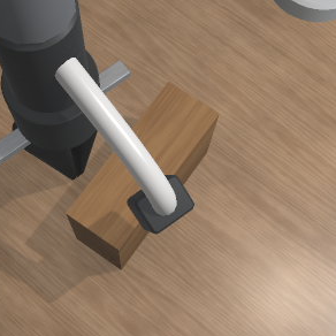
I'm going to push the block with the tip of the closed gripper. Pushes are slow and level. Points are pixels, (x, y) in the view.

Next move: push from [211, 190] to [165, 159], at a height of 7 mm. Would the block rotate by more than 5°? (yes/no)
yes
